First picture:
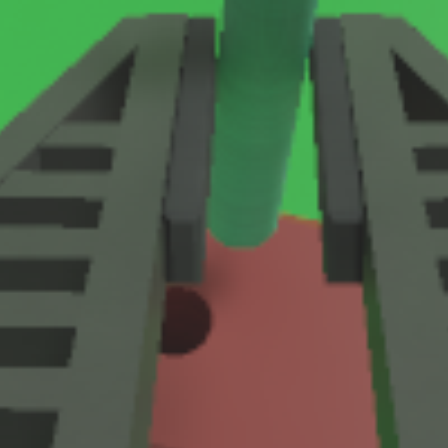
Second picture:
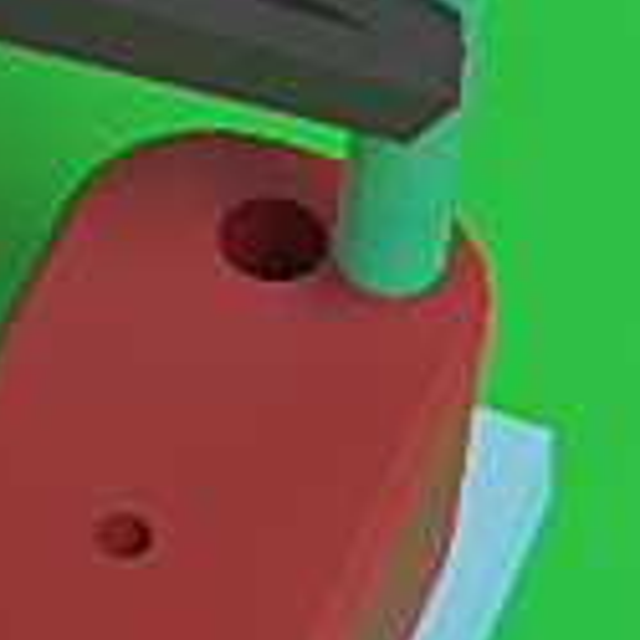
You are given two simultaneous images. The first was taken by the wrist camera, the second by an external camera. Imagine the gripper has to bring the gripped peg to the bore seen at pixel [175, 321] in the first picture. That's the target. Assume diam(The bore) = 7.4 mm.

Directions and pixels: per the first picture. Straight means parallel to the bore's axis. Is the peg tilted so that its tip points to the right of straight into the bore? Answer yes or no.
no

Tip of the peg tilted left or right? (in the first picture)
Left

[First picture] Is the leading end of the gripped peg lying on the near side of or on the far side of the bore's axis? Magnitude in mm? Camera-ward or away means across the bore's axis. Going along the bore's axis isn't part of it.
6.1 mm to the far side

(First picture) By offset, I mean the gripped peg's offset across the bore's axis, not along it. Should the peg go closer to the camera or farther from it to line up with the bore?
Closer
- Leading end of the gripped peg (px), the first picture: [241, 216]
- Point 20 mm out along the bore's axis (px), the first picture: [153, 227]
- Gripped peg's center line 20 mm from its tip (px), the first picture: [256, 105]
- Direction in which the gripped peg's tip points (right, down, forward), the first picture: [-0.07, 0.57, 0.82]
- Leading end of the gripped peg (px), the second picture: [389, 248]
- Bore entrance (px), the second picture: [272, 239]
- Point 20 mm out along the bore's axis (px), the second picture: [296, 26]
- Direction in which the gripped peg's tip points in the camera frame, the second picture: [-0.07, 0.55, 0.83]
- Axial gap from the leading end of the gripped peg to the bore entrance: 7.9 mm
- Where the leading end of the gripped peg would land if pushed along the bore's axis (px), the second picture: [378, 329]
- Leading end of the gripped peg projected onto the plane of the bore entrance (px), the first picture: [245, 253]

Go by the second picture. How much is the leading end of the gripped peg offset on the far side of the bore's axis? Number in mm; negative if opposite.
-6.6
